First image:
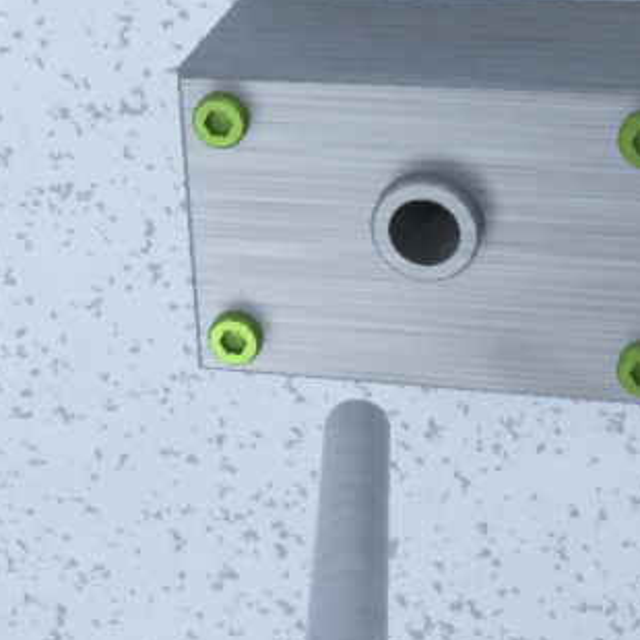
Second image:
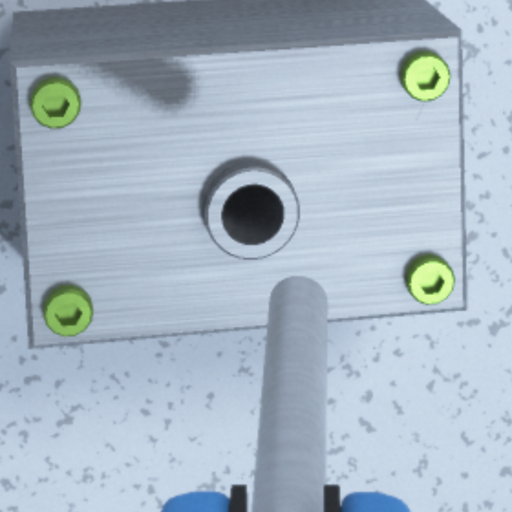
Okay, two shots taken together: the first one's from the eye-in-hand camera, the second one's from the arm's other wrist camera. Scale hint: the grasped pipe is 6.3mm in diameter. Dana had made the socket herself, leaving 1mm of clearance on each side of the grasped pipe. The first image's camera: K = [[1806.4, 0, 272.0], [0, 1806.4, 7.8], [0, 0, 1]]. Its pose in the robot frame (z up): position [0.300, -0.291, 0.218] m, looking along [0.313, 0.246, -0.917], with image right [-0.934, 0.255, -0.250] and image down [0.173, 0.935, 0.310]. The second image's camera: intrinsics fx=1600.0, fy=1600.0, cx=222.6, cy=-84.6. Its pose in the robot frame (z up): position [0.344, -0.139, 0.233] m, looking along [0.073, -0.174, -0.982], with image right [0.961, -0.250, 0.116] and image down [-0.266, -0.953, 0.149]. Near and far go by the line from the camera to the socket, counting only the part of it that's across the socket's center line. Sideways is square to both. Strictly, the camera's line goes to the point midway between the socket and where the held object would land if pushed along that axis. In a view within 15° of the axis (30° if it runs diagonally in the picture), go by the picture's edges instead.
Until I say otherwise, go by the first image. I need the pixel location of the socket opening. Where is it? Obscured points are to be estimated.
(424, 232)
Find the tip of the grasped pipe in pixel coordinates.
(357, 429)
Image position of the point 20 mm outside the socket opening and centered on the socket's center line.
(390, 315)
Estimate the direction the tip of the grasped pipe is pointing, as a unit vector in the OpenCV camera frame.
[0.07, -0.23, 0.97]
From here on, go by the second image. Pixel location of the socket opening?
(253, 214)
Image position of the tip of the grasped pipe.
(298, 302)
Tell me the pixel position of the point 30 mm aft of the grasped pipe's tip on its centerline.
(290, 460)
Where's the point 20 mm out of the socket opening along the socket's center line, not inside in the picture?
(275, 271)
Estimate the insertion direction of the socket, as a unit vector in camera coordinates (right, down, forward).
[-0.12, -0.15, 0.98]
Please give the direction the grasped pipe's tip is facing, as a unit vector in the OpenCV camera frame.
[0.07, -0.23, 0.97]
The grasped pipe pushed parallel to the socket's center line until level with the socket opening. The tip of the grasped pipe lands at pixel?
(252, 192)
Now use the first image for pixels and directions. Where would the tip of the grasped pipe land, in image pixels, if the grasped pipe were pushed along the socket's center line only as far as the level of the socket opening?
(425, 257)
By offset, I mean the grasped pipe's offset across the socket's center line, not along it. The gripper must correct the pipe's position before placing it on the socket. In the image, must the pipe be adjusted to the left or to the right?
To the left
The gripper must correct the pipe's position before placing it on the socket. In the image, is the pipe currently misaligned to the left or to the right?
To the right
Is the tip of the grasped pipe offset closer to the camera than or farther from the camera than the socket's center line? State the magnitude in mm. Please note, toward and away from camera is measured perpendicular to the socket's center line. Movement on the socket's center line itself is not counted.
Farther, 3 mm
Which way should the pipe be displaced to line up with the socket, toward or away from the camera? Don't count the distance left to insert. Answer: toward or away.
toward
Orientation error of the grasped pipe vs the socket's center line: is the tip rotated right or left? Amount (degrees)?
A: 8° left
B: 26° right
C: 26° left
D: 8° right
A
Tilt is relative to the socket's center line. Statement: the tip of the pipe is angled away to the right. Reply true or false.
false
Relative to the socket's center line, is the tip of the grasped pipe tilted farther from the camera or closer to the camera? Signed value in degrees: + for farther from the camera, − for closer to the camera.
8
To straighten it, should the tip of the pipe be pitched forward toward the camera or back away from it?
The tip should be pitched forward toward the camera.
